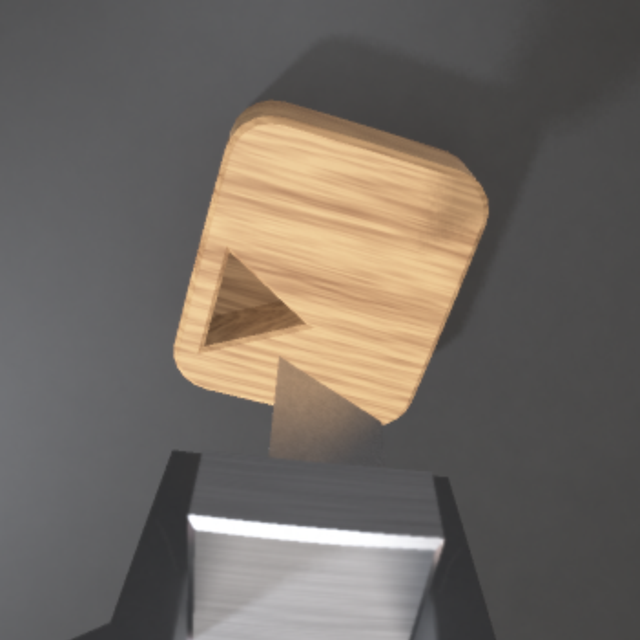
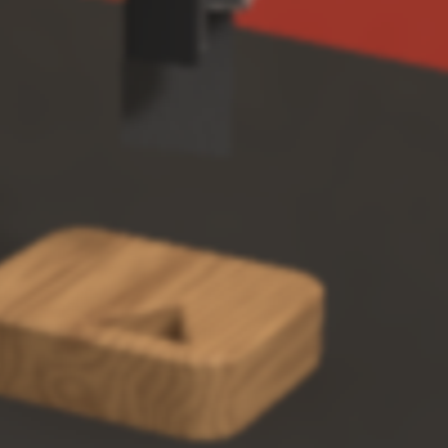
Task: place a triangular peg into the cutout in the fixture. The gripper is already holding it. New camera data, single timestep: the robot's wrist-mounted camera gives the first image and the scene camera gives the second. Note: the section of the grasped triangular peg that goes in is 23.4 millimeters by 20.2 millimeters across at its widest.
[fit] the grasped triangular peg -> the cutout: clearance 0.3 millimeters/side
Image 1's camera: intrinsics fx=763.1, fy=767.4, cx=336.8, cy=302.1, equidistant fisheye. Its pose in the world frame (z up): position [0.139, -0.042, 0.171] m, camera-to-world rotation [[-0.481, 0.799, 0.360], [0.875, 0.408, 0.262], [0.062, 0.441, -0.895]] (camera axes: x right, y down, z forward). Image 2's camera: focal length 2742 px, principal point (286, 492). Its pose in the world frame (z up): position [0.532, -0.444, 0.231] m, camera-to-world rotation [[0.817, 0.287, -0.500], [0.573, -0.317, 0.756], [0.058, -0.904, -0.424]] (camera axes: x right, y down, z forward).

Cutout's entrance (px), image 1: (246, 310)
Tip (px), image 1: (309, 414)
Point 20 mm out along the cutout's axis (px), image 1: (242, 355)
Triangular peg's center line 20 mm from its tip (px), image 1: (307, 482)
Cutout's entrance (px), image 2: (150, 321)
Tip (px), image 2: (184, 139)
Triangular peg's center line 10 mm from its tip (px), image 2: (185, 94)
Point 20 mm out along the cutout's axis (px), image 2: (153, 231)
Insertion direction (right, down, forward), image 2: [-0.06, 0.90, 0.42]
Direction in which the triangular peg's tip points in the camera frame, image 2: [-0.04, 0.88, 0.46]
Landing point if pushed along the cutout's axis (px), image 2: (177, 300)
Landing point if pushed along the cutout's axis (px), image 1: (304, 323)
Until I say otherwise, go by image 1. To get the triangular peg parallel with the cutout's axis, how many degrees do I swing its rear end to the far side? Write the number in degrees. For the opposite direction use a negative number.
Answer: +1
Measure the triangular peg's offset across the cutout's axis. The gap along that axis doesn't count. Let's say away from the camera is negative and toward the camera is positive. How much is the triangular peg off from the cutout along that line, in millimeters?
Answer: -3.0 mm
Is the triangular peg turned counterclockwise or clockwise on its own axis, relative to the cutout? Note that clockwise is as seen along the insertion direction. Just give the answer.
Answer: Counterclockwise
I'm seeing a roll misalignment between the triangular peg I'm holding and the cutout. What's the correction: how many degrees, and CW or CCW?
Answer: 10° CW
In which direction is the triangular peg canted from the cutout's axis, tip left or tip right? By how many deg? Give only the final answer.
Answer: Right, 3°
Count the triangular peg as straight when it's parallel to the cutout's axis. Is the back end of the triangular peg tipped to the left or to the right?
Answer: left
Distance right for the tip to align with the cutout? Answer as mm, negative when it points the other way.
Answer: -13.2
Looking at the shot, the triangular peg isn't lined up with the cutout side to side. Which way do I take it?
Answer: Left
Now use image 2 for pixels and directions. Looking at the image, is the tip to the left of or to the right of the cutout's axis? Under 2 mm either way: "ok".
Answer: Right
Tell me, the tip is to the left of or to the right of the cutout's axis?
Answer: Right
